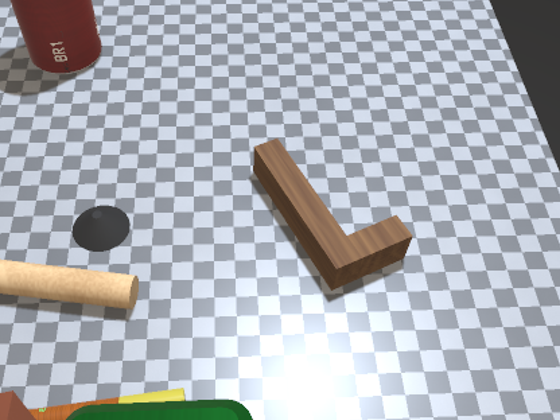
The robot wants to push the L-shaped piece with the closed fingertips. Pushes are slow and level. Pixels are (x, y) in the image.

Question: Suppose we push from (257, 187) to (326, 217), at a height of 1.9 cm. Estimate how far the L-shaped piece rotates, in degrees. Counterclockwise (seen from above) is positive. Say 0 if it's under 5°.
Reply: -20
